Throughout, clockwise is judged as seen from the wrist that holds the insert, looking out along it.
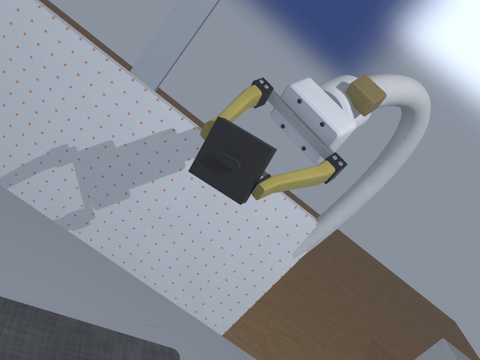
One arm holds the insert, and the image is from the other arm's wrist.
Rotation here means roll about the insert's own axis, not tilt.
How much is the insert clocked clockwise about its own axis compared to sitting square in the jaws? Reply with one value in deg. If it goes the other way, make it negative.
16
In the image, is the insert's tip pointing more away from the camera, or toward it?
toward
